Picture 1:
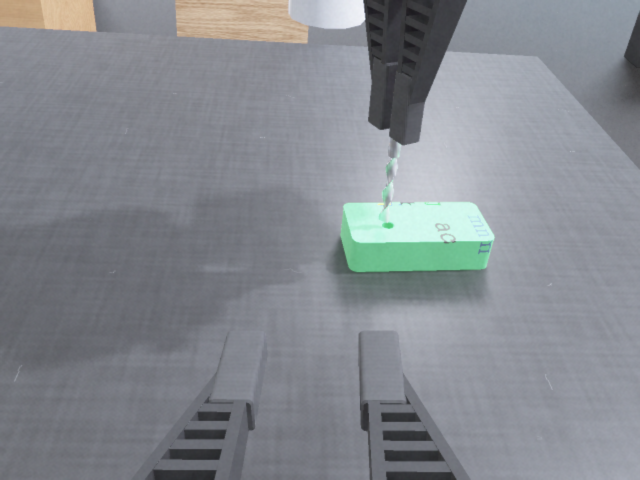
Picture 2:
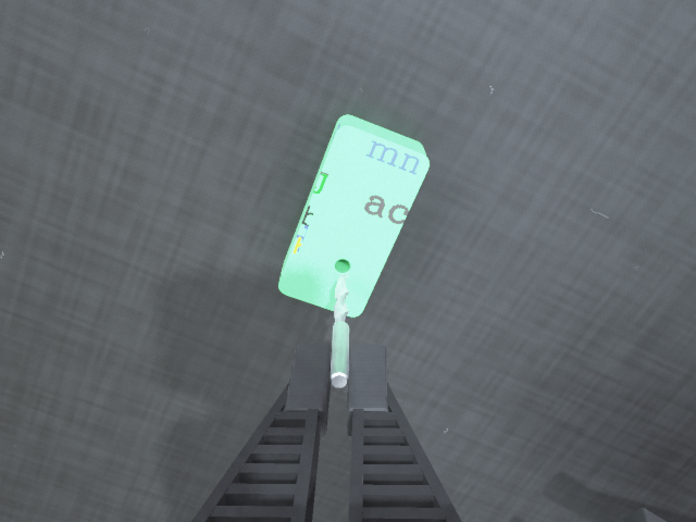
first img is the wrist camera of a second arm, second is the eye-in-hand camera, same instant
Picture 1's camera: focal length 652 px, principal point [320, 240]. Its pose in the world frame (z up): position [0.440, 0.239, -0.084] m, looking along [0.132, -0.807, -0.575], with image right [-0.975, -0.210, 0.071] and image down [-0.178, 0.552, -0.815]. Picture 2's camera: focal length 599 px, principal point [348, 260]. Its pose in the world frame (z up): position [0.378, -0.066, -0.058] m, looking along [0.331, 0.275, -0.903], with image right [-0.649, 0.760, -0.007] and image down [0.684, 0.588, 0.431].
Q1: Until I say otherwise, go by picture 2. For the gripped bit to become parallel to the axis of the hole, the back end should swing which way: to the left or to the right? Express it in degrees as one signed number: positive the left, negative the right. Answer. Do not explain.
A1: 0
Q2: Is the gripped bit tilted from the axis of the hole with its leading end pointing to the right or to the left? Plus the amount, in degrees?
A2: 0 deg
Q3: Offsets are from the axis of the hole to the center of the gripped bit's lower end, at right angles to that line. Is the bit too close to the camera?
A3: No.
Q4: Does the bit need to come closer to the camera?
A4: Yes.
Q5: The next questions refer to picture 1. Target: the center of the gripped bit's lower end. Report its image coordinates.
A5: [383, 220]
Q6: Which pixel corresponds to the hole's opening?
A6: [387, 225]
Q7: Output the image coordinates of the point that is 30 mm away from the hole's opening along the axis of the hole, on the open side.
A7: [397, 166]
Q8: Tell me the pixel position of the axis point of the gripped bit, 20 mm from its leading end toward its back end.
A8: [389, 181]
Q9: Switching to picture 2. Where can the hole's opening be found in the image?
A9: [342, 266]
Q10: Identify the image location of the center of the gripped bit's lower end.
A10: [342, 278]
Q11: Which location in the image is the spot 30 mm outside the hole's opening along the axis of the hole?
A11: [341, 310]
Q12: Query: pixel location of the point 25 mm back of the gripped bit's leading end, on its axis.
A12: [341, 315]
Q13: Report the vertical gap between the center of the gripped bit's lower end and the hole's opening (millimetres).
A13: 3
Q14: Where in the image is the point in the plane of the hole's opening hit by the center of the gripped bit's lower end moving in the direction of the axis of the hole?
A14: [342, 274]
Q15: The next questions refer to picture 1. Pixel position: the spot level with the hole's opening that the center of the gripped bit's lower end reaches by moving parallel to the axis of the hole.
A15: [382, 226]
